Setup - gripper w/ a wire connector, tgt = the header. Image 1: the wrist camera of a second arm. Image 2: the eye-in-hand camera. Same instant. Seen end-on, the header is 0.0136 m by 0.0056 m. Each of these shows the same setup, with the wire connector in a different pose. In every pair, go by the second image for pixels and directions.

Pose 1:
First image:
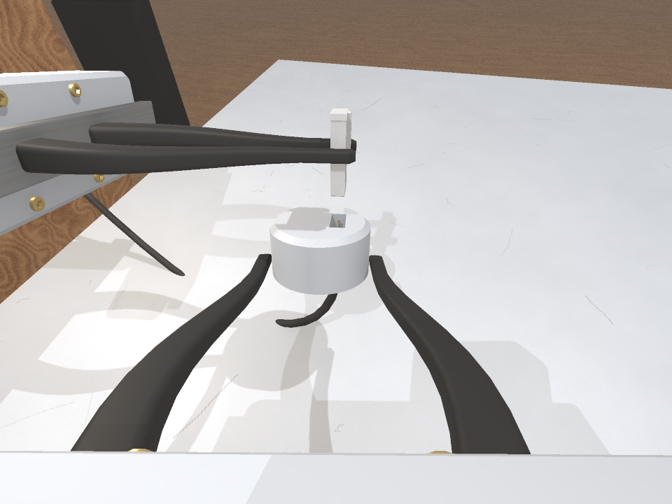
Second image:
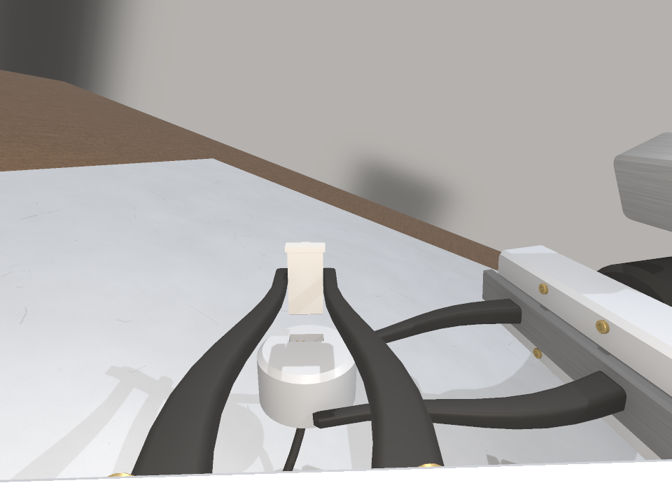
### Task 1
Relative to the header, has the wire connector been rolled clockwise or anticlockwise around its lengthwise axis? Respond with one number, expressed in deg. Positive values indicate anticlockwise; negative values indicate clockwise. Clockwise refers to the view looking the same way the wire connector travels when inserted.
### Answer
0

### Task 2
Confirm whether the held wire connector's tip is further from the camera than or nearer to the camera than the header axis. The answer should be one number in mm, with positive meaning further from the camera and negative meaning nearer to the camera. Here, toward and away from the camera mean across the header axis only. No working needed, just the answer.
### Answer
0

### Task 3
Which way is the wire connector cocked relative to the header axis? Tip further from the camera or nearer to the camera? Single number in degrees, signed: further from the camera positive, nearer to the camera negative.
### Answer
0

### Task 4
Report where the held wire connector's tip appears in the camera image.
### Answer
(306, 311)

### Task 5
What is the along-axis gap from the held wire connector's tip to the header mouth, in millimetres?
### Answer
12

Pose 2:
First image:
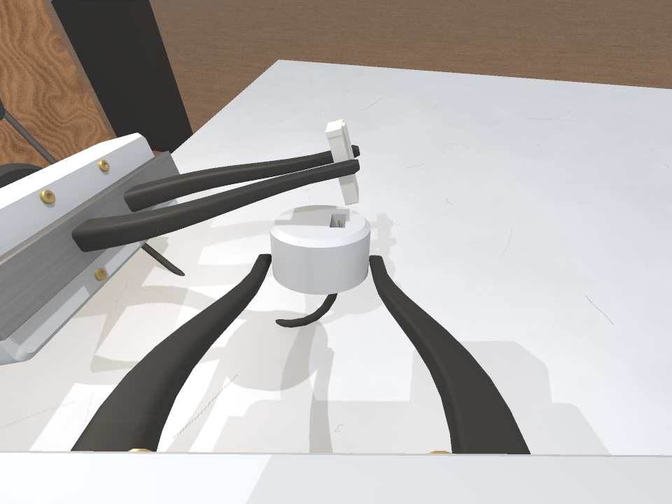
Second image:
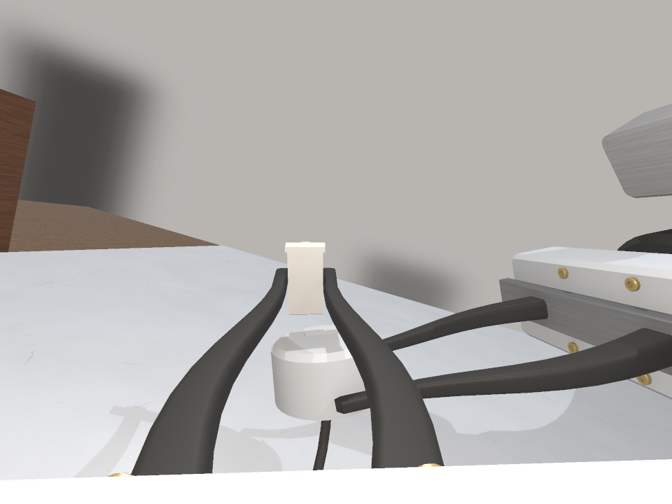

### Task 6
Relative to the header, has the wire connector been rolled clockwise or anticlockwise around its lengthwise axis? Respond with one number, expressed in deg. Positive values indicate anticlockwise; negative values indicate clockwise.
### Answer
0

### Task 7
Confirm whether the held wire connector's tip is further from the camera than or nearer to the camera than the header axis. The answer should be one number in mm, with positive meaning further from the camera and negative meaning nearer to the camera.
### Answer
5

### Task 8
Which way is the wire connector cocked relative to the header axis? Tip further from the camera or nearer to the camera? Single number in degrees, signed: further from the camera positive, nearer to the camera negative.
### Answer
15

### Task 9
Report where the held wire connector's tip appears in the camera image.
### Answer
(306, 311)

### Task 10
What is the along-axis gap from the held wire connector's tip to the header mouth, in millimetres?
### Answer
7

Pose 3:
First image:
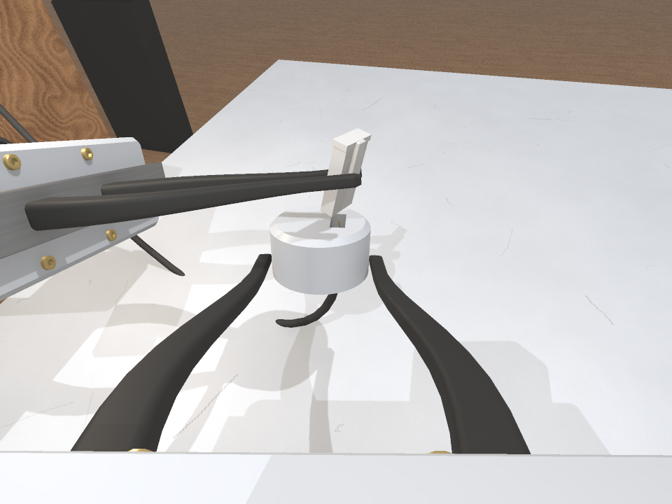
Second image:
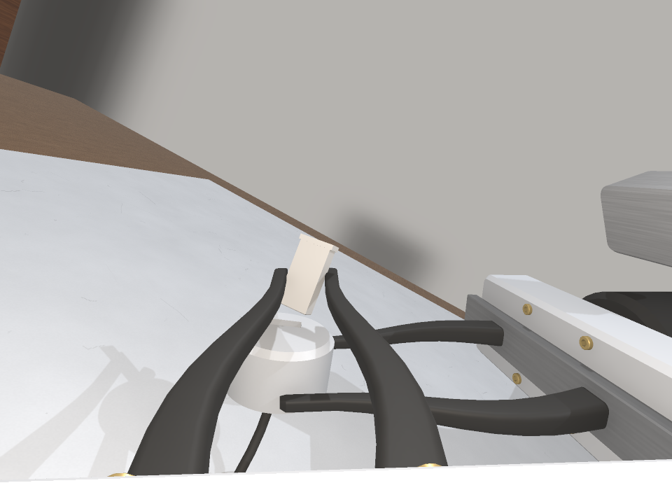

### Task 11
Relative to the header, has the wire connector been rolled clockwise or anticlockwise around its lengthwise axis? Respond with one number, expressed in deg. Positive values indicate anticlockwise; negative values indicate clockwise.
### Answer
-30

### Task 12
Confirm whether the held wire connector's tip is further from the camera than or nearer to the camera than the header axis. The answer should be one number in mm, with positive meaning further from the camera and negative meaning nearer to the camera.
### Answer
-1

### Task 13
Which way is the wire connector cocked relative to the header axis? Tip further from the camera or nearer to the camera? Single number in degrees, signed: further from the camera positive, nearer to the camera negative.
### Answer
-11

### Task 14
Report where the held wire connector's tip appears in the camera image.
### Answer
(293, 308)

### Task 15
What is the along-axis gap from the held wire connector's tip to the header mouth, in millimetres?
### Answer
6

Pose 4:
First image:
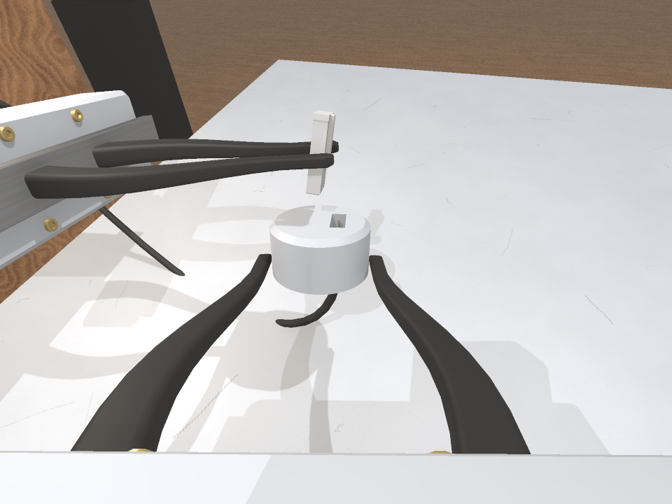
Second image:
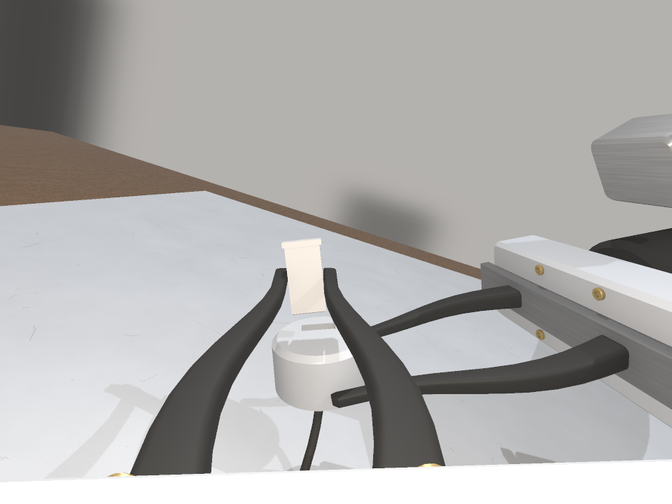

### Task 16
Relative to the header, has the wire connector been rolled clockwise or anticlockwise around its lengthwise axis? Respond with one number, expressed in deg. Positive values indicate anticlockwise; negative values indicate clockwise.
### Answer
-2

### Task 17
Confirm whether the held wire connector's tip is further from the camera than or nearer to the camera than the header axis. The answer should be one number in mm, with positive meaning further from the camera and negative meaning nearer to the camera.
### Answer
-9

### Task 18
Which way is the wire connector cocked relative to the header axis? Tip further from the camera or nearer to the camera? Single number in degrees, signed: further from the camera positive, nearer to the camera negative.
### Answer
-7

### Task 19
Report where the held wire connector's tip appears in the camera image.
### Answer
(309, 311)

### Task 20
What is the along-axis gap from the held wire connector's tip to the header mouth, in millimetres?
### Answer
11

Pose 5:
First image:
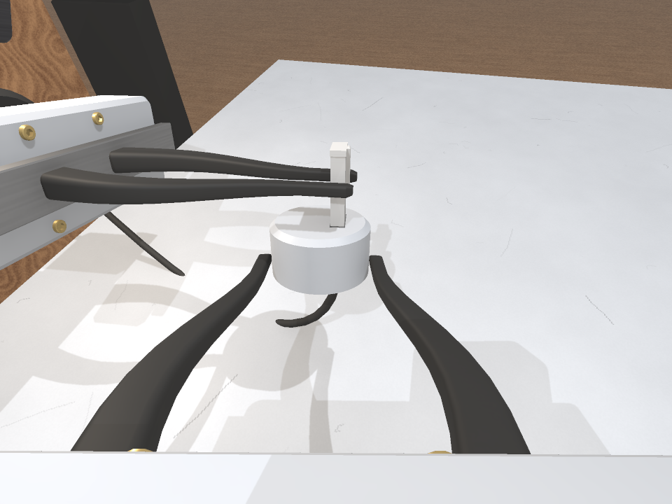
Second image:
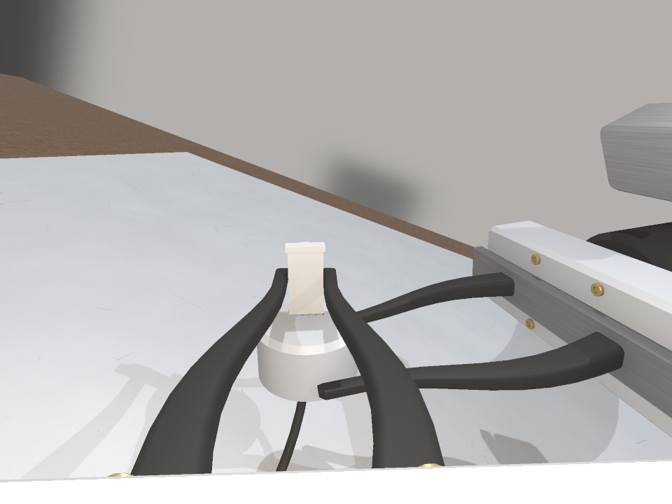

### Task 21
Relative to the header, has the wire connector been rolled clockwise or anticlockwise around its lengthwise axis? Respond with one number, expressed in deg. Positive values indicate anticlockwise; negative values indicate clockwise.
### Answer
0

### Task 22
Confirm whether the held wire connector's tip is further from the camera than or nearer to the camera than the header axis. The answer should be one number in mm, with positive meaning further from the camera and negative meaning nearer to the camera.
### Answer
0

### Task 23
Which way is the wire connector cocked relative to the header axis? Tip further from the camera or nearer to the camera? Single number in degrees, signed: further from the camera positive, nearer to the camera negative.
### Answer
0

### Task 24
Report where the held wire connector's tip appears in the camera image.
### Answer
(306, 311)

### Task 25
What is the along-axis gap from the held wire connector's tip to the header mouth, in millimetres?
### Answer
0

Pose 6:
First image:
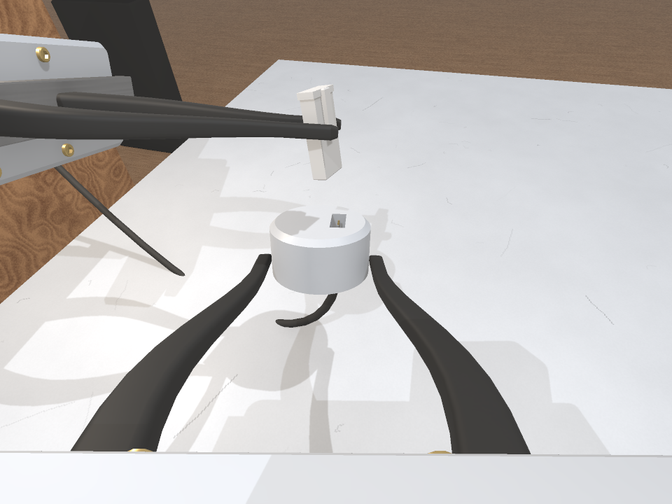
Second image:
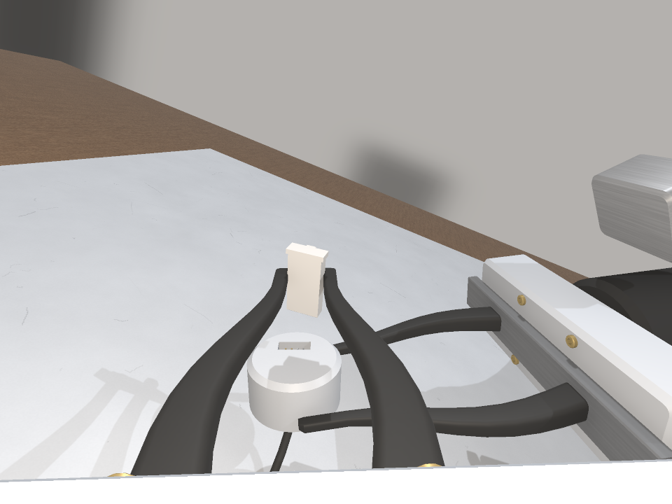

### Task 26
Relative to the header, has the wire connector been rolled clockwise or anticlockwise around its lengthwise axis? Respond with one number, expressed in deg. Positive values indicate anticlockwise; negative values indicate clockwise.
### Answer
-21

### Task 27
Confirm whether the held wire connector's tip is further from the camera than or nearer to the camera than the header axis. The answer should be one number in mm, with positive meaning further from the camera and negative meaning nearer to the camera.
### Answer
-4

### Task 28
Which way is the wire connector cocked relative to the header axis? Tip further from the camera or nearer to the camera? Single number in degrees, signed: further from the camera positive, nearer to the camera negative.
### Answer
8

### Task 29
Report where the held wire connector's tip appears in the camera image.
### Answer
(304, 310)

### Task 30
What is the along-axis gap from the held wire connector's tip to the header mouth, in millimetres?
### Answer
19
